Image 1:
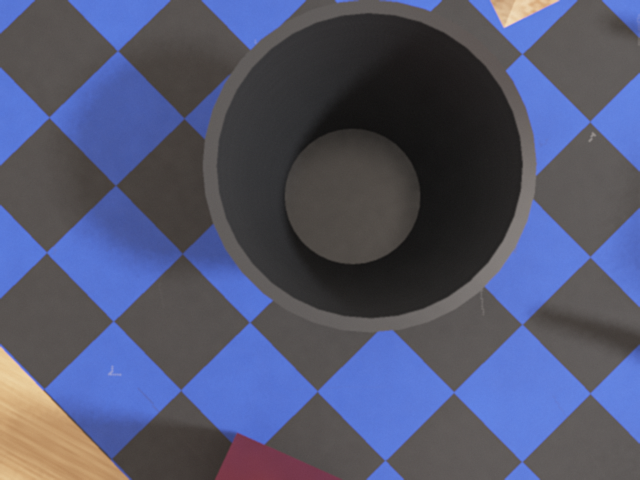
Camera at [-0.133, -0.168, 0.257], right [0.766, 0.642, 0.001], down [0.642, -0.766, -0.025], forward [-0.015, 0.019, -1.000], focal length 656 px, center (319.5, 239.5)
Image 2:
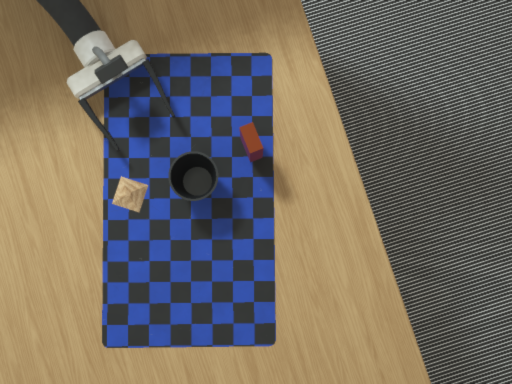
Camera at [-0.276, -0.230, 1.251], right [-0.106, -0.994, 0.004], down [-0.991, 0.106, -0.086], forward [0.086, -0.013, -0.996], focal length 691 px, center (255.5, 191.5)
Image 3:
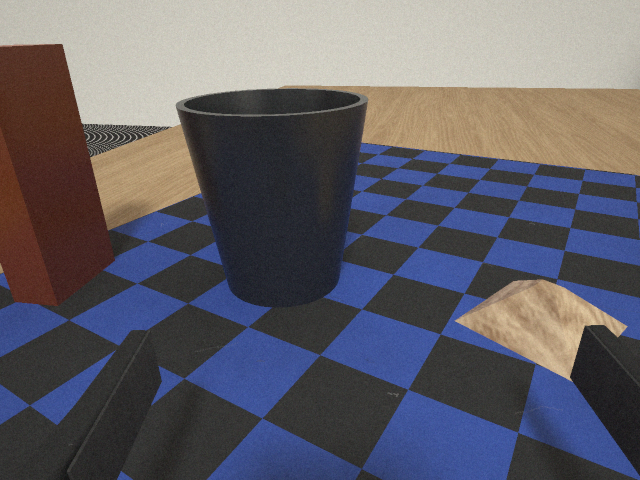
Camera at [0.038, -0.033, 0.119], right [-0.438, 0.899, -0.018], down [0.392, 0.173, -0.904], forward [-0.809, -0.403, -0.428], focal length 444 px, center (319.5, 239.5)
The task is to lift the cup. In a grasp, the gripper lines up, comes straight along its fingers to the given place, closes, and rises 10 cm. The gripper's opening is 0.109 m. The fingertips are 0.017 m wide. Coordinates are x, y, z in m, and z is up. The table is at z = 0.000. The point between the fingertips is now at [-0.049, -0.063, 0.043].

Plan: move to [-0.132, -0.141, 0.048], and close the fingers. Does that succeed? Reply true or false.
true

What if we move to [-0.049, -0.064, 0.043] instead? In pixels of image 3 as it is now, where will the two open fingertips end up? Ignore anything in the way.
[155, 355] and [574, 351]

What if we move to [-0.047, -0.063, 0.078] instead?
[121, 237] and [613, 230]

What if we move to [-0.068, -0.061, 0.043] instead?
[210, 319] and [583, 314]

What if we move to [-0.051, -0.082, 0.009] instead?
[136, 419] and [484, 416]

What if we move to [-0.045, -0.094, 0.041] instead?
[66, 339] and [451, 334]
